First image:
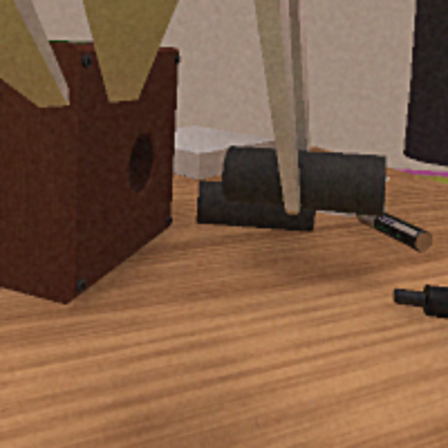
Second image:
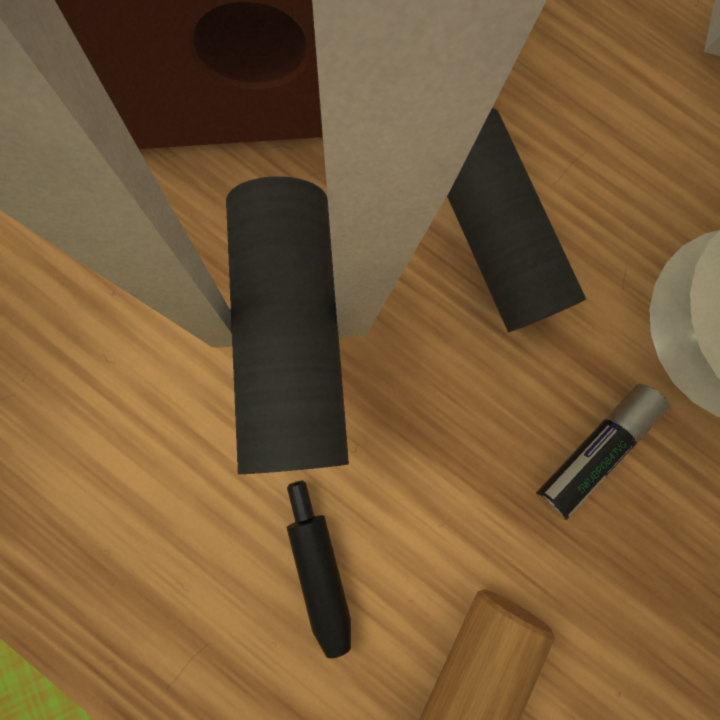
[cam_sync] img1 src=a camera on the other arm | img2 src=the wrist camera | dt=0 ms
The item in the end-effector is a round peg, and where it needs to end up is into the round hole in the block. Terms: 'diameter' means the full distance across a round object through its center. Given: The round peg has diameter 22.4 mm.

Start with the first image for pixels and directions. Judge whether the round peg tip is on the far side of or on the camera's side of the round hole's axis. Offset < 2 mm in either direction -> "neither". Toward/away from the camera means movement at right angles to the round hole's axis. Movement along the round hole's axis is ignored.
far side

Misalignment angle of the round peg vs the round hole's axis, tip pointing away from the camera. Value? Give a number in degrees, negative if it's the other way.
+1

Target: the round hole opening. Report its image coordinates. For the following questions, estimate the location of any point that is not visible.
(143, 163)

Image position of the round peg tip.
(230, 173)

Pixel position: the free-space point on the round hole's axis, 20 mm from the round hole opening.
(186, 169)

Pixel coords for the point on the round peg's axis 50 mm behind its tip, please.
(360, 184)

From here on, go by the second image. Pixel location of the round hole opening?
(251, 50)

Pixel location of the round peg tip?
(277, 202)

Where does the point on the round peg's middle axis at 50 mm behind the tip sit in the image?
(291, 427)

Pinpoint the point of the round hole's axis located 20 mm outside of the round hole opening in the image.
(256, 131)

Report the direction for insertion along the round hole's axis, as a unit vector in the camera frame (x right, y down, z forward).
[-0.08, -0.99, 0.12]

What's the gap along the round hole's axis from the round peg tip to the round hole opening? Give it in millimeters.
37.4 mm

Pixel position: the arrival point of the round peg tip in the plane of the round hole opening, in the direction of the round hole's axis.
(267, 49)

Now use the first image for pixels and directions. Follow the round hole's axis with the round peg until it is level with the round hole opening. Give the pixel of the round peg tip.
(146, 161)

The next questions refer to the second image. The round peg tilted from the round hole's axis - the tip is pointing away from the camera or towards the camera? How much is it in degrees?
away, 3°

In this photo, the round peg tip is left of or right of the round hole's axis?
right

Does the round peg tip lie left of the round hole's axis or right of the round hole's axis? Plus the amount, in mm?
right, 3.6 mm
